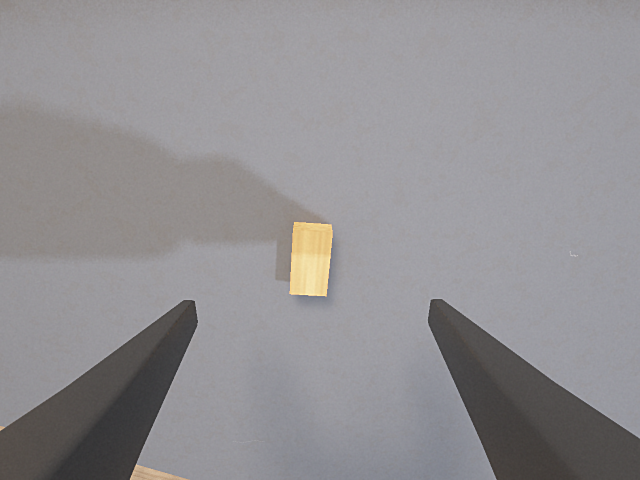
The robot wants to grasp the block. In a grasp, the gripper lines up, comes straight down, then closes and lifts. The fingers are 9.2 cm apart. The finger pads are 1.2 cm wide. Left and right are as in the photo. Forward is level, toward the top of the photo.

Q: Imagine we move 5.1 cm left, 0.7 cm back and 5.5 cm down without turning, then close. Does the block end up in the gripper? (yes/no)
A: no

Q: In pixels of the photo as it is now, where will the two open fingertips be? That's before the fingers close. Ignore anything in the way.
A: [137, 266] and [304, 265]

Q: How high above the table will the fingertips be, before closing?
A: 0.8 cm
